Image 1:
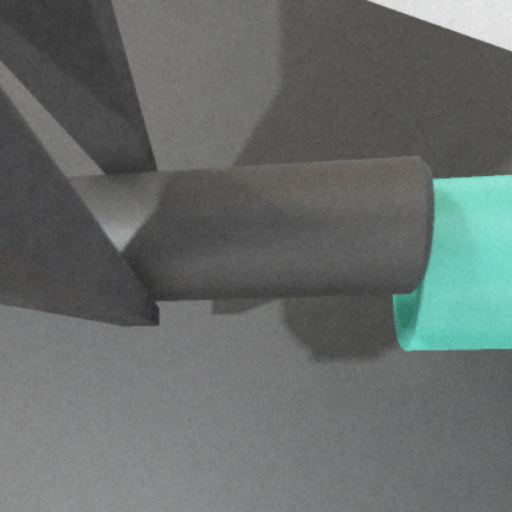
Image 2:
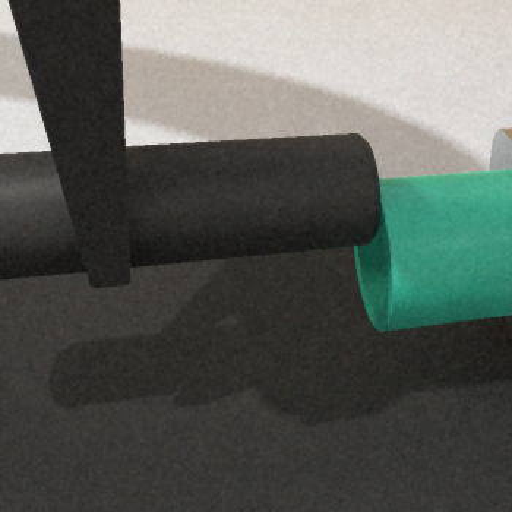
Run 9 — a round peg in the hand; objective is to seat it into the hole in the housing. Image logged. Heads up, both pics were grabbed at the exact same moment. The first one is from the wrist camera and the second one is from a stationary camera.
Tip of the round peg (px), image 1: [421, 227]
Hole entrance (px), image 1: [406, 268]
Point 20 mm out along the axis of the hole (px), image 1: [330, 271]
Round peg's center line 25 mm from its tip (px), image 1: [313, 231]
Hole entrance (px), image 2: [371, 256]
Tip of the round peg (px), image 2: [368, 189]
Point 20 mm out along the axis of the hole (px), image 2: [301, 263]
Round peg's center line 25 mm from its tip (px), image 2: [277, 196]
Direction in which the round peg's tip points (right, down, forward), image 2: [0.94, -0.13, 0.32]
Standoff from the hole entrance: 0.2 mm
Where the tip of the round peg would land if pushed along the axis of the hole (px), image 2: [368, 189]
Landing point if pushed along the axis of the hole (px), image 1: [421, 227]

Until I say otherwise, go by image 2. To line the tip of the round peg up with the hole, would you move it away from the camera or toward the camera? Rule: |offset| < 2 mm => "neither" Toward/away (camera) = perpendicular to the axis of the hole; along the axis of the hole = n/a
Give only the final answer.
Away

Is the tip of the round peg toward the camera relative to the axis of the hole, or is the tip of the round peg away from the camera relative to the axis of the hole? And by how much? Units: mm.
5.0 mm toward
